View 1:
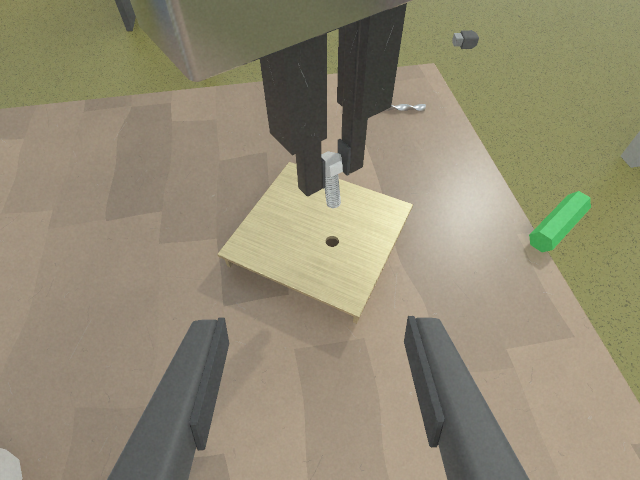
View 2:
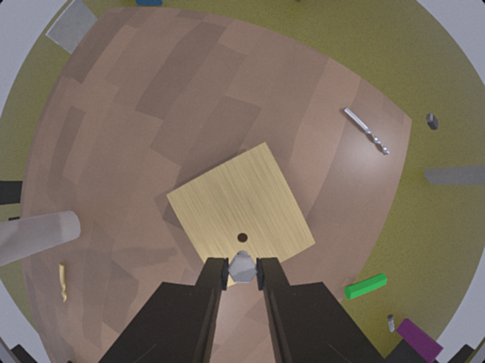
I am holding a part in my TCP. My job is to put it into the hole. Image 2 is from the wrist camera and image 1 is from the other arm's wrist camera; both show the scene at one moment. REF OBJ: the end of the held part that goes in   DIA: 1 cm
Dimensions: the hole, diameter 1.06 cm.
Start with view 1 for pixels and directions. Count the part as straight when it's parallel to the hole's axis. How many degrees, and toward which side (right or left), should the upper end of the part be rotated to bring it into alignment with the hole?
6° to the right
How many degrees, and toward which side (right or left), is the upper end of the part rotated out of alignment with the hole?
6° to the left
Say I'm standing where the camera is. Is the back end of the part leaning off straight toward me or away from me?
Away
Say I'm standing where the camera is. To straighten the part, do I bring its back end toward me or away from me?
Toward
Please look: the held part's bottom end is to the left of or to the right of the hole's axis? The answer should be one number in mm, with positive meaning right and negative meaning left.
0.6
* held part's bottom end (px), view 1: [333, 203]
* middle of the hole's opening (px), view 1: [332, 241]
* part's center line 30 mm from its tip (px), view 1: [329, 167]
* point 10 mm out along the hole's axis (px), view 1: [332, 233]
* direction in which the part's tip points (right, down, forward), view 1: [0.11, 0.69, 0.72]
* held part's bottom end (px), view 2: [242, 256]
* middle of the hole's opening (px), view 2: [242, 237]
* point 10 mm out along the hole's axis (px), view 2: [242, 241]
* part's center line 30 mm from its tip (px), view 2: [242, 267]
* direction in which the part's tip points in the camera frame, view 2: [0.00, 0.16, 0.99]
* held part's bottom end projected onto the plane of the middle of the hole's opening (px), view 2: [242, 238]
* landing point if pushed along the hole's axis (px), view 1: [332, 242]
